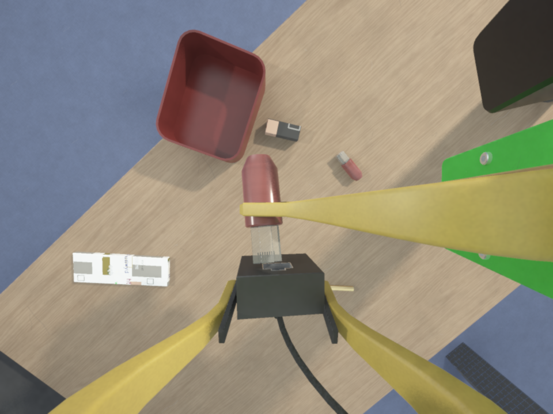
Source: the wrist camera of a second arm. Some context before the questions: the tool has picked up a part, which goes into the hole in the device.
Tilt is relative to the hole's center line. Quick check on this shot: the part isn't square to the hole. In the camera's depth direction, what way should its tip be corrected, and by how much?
Away from the camera, 11°

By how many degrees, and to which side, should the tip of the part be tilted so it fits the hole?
4° to the left

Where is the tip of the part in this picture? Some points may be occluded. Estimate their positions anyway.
[267, 261]

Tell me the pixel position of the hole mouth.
[277, 265]

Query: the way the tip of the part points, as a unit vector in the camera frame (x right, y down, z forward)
[0.09, 0.98, -0.15]

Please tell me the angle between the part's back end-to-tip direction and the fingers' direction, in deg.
97

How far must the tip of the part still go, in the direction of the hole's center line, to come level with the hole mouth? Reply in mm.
2 mm

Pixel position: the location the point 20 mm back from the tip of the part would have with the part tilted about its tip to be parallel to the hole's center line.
[266, 214]

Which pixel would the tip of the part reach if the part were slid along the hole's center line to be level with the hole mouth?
[267, 266]
